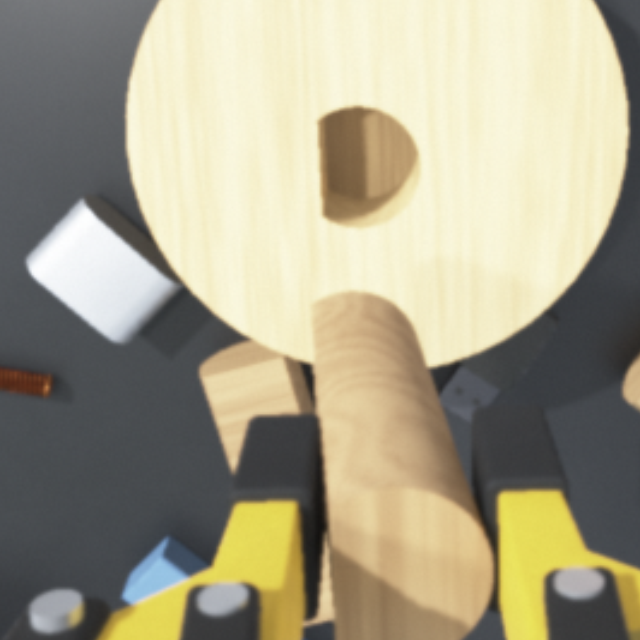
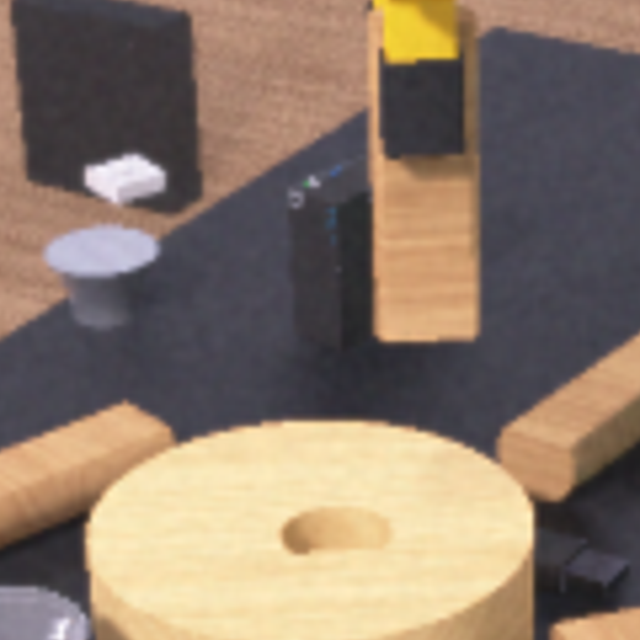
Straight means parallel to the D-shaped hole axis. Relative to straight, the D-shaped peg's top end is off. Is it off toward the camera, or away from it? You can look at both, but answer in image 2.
away
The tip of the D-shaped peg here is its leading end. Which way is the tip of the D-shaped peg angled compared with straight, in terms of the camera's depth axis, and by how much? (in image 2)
Toward the camera, 5°
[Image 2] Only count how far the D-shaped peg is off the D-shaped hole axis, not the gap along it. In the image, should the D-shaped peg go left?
Yes
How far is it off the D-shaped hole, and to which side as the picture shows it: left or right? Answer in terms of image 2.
22 mm to the right
